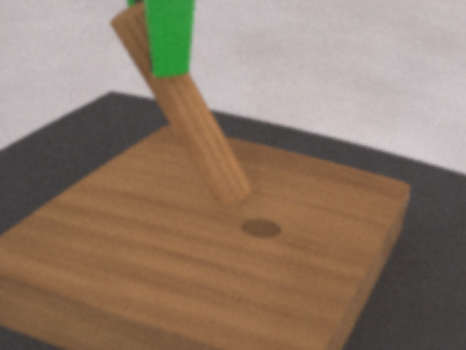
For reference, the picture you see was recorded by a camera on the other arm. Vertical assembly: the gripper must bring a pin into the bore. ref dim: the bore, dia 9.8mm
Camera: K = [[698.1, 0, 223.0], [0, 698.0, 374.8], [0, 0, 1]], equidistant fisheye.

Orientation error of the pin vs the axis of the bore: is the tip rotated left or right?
Right
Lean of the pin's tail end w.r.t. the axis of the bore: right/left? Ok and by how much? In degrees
Left, 28°
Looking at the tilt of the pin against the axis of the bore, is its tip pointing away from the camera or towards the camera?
Away
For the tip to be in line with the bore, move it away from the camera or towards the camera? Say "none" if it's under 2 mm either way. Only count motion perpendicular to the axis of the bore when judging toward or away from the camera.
Towards
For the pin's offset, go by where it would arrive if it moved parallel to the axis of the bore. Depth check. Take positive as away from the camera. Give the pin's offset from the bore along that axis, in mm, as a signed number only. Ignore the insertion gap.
+9
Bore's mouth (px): [261, 228]
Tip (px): [233, 192]
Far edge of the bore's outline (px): [261, 218]
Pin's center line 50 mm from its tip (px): [137, 26]
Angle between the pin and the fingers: 25°
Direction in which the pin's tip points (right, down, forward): [0.42, 0.58, 0.70]
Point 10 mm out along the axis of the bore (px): [265, 191]
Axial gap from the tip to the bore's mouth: 5 mm
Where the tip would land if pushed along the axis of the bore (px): [232, 208]
